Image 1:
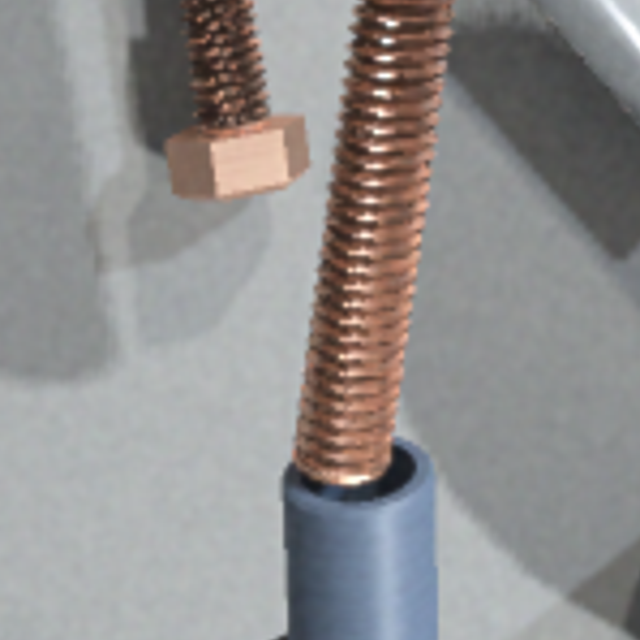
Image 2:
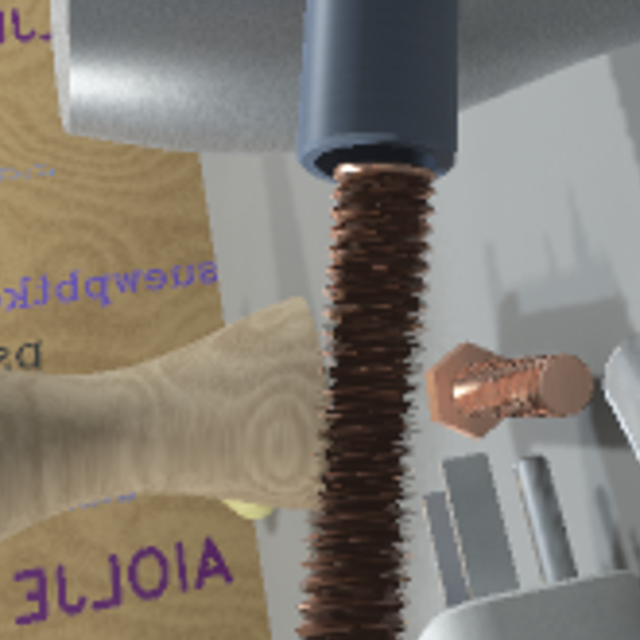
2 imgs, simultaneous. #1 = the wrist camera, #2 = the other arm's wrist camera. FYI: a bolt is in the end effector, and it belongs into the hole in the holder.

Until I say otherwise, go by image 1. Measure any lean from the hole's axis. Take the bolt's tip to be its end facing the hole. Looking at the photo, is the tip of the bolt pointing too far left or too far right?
It's pointing too far left.

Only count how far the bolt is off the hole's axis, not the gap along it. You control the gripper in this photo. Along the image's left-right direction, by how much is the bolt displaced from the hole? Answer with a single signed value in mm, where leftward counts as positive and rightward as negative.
+1.4 mm

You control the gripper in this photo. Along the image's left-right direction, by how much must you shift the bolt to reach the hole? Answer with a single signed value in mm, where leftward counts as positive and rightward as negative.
-1.4 mm

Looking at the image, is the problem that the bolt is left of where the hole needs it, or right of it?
It's left of it.

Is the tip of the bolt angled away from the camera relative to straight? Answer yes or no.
no

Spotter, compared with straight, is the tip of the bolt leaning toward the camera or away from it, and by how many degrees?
Toward the camera, 2°

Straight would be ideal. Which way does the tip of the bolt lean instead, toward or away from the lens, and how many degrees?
Toward the lens, 2°
